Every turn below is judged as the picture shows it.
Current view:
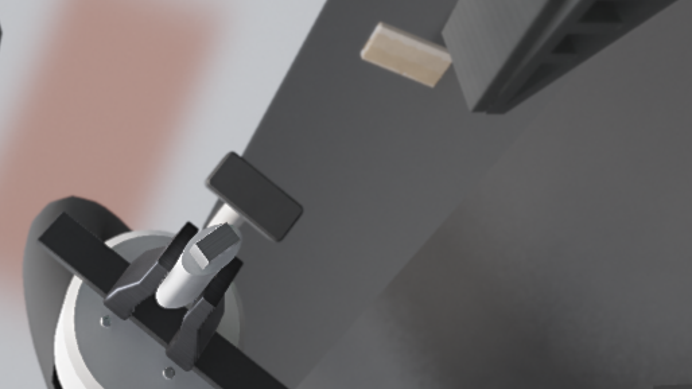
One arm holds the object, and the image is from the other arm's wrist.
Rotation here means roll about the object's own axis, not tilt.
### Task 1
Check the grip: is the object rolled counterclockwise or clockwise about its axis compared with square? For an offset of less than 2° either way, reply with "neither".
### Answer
clockwise
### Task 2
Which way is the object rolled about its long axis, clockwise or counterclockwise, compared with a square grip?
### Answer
clockwise
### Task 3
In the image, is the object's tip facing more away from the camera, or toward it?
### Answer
toward
